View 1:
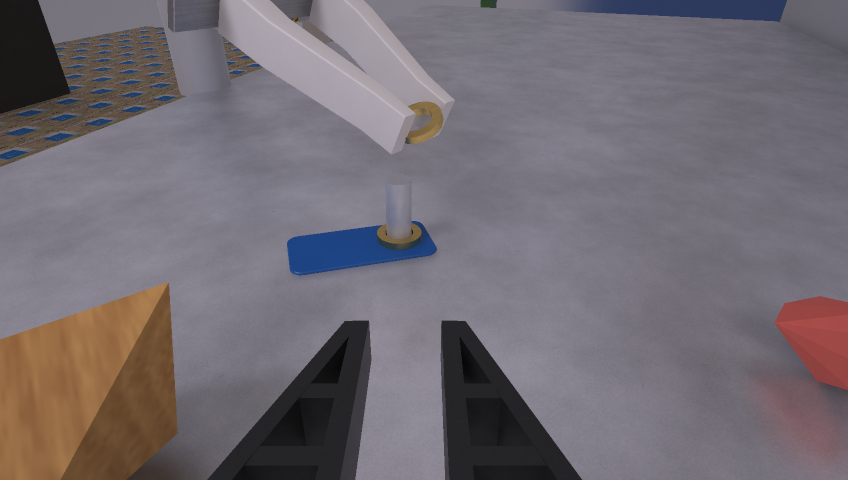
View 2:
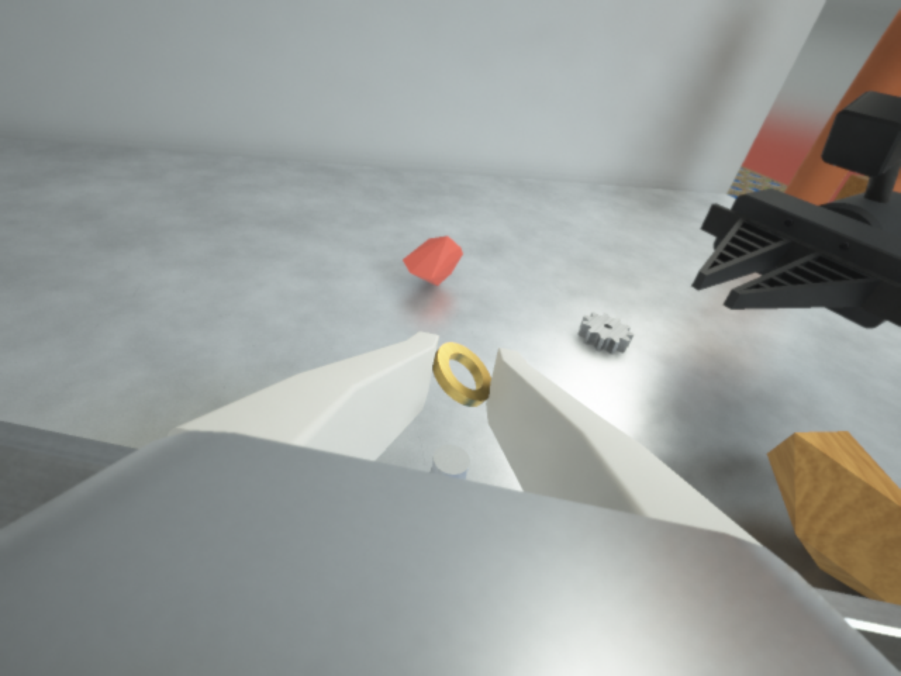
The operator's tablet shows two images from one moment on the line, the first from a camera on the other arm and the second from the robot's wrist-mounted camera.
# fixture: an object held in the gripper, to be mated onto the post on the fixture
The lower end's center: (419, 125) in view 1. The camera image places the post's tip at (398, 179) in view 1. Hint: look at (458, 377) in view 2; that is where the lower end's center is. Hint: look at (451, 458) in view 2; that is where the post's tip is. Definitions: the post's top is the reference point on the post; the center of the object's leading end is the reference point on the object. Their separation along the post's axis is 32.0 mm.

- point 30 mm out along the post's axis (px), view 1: (397, 126)
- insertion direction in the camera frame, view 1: [-0.01, 0.86, 0.51]
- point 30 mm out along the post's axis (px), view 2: (465, 404)
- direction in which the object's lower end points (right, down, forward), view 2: [-0.61, 0.60, 0.53]
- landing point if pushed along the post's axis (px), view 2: (446, 435)
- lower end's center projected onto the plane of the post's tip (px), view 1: (419, 183)
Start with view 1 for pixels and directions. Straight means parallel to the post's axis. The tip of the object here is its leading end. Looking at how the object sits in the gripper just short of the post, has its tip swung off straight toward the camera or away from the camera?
Its tip has swung 21.9° away from the camera.
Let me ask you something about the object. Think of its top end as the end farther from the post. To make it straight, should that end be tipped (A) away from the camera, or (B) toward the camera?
A
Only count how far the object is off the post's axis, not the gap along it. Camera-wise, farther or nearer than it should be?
Nearer
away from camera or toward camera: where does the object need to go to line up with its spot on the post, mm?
away from camera, 4.8 mm
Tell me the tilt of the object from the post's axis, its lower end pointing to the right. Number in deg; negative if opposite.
19.3
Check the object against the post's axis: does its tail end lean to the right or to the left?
left
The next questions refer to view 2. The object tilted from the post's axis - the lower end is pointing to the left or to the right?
left
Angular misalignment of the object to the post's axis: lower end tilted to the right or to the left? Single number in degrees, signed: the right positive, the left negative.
-28.8
